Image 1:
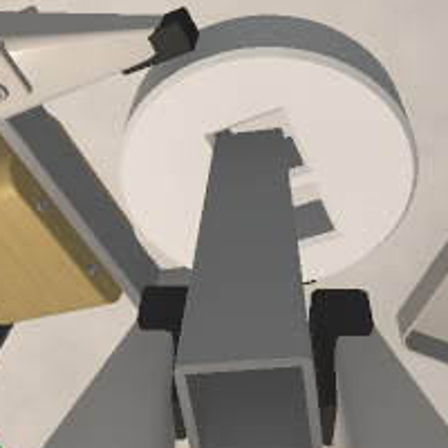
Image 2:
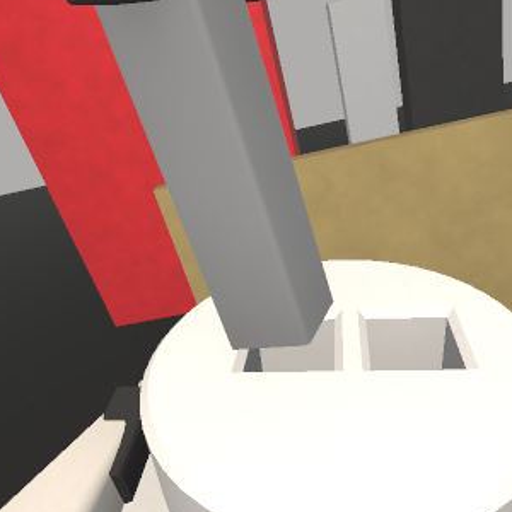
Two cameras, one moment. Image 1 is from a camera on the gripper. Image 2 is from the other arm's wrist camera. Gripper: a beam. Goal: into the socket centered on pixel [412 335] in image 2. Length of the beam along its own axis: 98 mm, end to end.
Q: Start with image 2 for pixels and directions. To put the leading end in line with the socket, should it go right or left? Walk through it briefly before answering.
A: Leading end at (284, 323), socket at (412, 335)
Gap along the axis ≈ 5.5 mm
Pushed straight in, it lands at (286, 342)
Its miss has a component of 126.1 px left
Scale that way ≈ 4.14 px/mm
Offset = 126.1 / 4.14 = 30.5 mm
So: Right
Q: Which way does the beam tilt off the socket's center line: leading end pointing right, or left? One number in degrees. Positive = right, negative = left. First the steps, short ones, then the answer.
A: Leading end at (284, 323)
50 mm back along its center line: (210, 109)
If it were straight, that would be at (262, 102)
The difference has a component of 57.4 px left
At about 5.11 px/mm, that's 57.4 / 5.11 = 11.2 mm
Its rear end leans asin(11.2 / 50) = 13° that way, so its leading end points right
So: 13
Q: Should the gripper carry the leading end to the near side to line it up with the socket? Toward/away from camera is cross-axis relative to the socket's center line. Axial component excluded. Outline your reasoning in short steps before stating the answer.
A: Image 2: leading end at (284, 323), socket at (412, 335)
Image 1: leading end at (252, 163), socket at (294, 221)
Let g be the gap along the axis, d the offset away from image 2's camera, and s the offset to the right in image 2
s ≈ -30.4 mm
In image 2 it looks 0.3 mm out along the axis: 0.81 g + 0.58 d + 0.09 s = 0.3
In image 1 it looks -10.7 mm across the axis (right is positive): 0.96 d + 0.28 s = -10.7
Solving: g = 5.4 mm, d = -2.3 mm
So: No
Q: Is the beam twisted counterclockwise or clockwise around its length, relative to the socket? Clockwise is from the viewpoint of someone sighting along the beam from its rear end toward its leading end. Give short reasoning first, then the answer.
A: Across its leading end, its midline runs from (248, 326) to (323, 320)
Matched to the socket, that would run from (244, 332) to (324, 314)
So it's rolled about 15° clockwise
So: Clockwise
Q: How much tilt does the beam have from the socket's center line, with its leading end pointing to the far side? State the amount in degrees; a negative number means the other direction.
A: -5
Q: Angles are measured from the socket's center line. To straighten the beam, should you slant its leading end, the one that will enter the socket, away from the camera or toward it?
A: away
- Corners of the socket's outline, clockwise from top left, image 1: (251, 207), (314, 187), (336, 234), (275, 251)
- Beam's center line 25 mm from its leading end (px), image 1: (252, 200)
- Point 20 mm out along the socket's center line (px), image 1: (297, 265)
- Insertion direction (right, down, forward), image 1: [0.07, -0.58, 0.81]
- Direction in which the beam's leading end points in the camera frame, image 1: [0.08, -0.37, 0.93]
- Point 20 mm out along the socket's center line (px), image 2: (416, 262)
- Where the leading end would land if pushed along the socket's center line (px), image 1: (252, 152)
